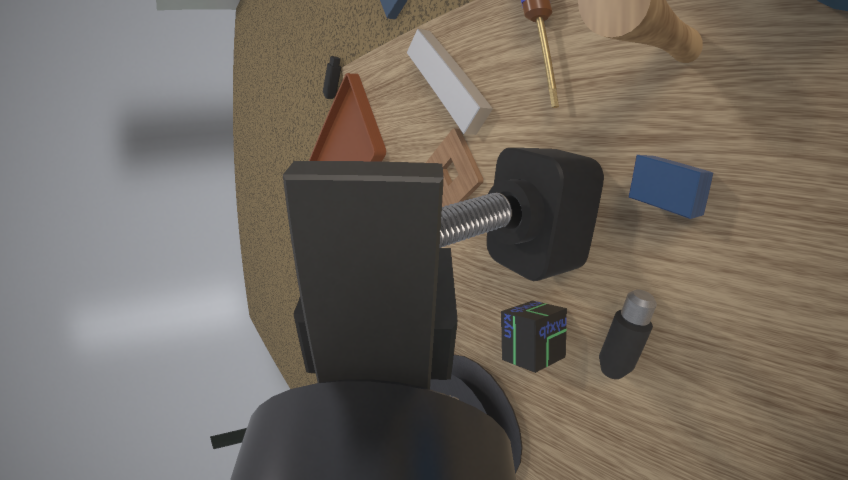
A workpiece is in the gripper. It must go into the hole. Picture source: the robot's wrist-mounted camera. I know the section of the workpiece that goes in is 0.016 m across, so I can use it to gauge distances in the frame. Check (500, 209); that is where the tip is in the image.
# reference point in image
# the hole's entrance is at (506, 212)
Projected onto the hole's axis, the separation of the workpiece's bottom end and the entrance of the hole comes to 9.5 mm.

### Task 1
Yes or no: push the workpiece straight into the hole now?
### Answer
No. Tilt the workpiece's back end 8° toward the top of the picture and 2° to the near side, pivoting on its tip. Shift the workpiece 1.8 mm toward the bottom of the picture and 5.6 mm to the far side. Then slide it straight in.
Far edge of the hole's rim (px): (494, 213)
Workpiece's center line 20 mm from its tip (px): (465, 219)
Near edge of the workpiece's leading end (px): (510, 208)
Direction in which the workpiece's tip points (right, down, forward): [0.83, -0.26, 0.50]
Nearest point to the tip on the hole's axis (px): (492, 214)
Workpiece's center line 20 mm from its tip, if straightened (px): (465, 213)
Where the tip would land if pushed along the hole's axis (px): (514, 207)
